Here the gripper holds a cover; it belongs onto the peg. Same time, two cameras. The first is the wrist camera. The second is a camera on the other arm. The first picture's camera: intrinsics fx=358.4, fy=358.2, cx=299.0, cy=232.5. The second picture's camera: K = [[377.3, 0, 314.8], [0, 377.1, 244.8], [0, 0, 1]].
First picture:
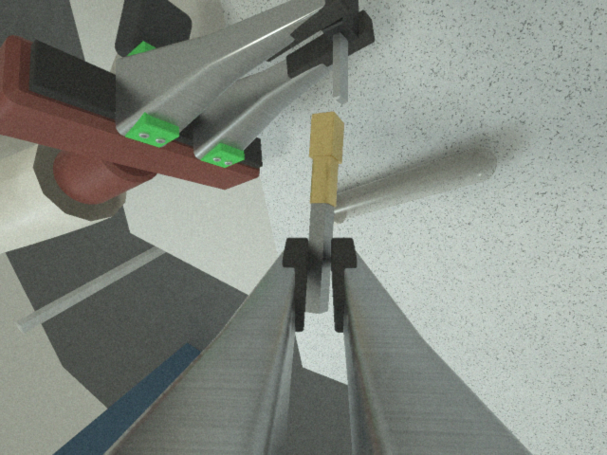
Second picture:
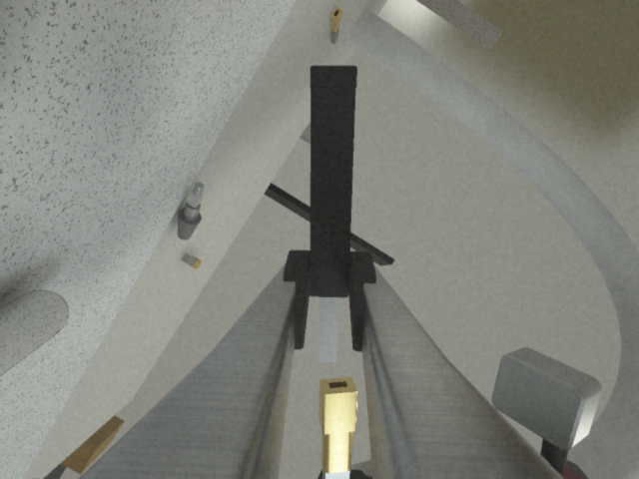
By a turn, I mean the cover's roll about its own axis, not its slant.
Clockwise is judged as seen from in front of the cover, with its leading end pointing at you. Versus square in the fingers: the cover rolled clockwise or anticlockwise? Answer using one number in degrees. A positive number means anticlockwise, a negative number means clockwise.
-22
